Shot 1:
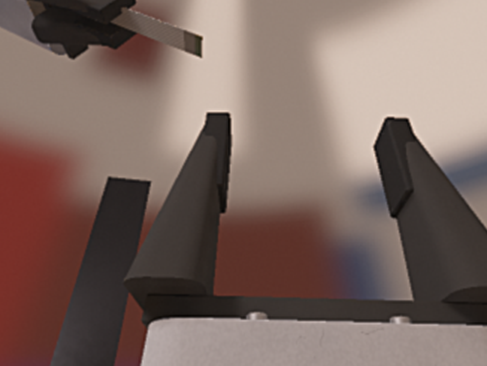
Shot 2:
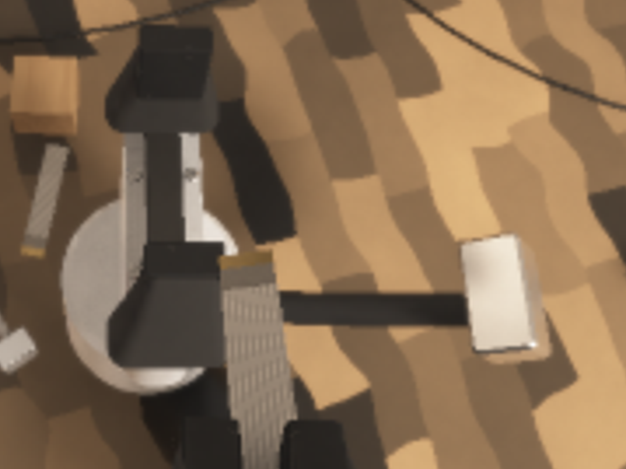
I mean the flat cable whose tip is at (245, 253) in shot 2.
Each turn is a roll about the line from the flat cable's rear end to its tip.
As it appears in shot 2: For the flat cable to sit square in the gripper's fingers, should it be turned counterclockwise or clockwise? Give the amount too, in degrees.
13° clockwise

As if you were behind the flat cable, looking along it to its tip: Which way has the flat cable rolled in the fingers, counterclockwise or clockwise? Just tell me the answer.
counterclockwise

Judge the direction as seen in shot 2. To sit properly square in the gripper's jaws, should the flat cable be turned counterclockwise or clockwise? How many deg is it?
13° clockwise
